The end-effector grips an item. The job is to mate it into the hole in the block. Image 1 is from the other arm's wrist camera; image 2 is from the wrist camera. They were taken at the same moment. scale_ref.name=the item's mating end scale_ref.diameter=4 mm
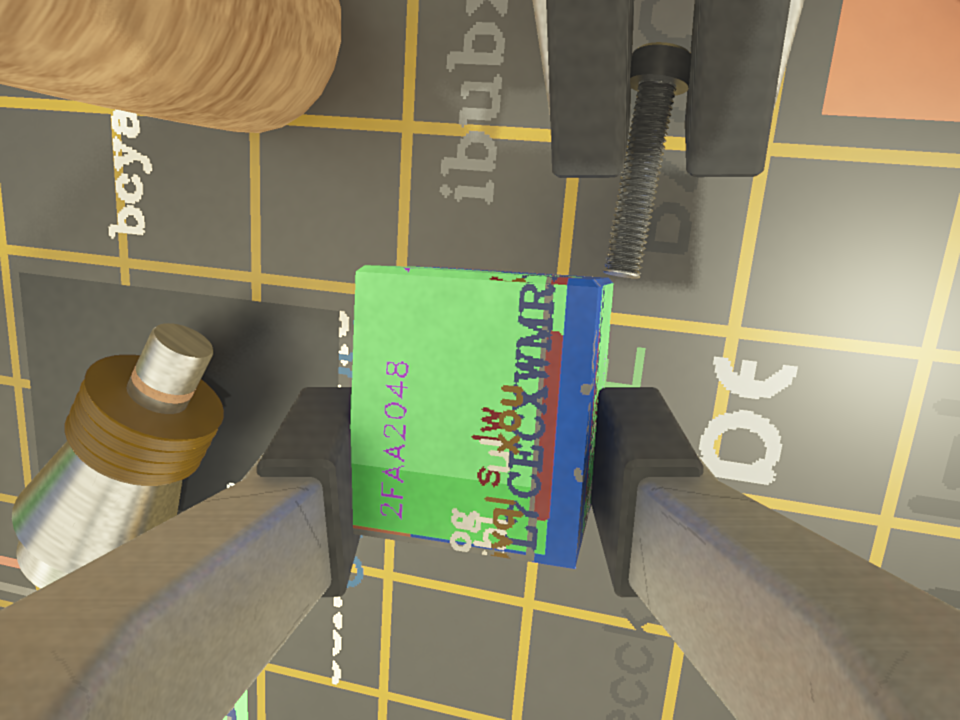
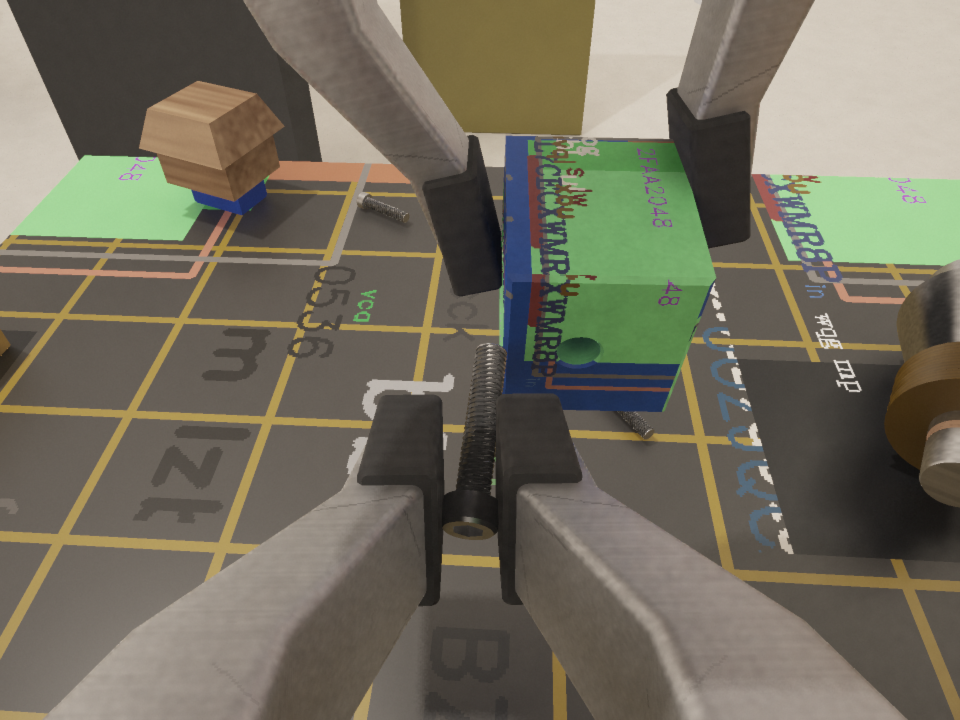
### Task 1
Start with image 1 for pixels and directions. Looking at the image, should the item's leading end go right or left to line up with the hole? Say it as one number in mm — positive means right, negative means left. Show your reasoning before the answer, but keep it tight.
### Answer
Leading end at (621,275), hole at (520,273)
Gap along the axis ≈ 0.4 mm
Pushed straight in, it lands at (620,279)
Its miss has a component of 100.8 px right
Scale that way ≈ 9.4 px/mm
Offset = 100.8 / 9.4 = 10.7 mm
So: -10.7
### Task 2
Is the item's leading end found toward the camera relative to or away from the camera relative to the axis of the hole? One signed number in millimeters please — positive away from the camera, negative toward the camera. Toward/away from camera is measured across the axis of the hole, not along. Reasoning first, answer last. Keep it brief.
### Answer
Image 1: leading end at (621,275), hole at (520,273)
Image 2: leading end at (491,351), hole at (578,353)
Let g be the gap along the axis, d the offset away from image 1's camera, and s the offset to the right in image 1
s ≈ 10.7 mm
In image 1 it looks 0.4 mm out along the axis: 1.0 g + 0.01 d = 0.4
In image 2 it looks -1.2 mm out along the axis: 0.78 g + 0.63 d - 0.04 s = -1.2
Solving: g = 0.4 mm, d = -1.7 mm
So: -1.7
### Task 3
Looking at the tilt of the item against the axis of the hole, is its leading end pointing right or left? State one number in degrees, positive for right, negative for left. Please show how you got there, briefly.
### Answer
Leading end at (621,275)
20 mm back along its center line: (658,82)
If it were straight, that would be at (638,75)
The difference has a component of 21.5 px right
At about 10.02 px/mm, that's 21.5 / 10.02 = 2.1 mm
Its back end leans asin(2.1 / 20) = 6° that way, so its leading end points left
So: -6
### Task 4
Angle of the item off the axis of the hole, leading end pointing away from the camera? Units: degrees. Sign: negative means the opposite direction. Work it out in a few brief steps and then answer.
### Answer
Leading end at (621,275)
20 mm back along its center line: (658,82)
If it were straight, that would be at (638,75)
The difference has a component of 4.5 px away from the camera
At about 2.86 px/mm, that's 4.5 / 2.86 = 1.6 mm
Its back end leans asin(1.6 / 20) = 5° that way, so its leading end points toward the camera
So: -5
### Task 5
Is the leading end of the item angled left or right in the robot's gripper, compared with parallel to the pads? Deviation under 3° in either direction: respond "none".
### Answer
left
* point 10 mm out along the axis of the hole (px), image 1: (526,179)
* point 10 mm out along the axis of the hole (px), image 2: (584,420)
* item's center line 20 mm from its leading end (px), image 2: (471,504)
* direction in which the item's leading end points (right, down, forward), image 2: [0.12, -0.83, 0.55]
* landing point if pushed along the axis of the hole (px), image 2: (491,348)
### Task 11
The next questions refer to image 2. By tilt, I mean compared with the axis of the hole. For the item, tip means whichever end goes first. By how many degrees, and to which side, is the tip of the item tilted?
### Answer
6° to the right
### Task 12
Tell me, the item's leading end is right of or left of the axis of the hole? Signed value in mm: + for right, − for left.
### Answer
-10.7
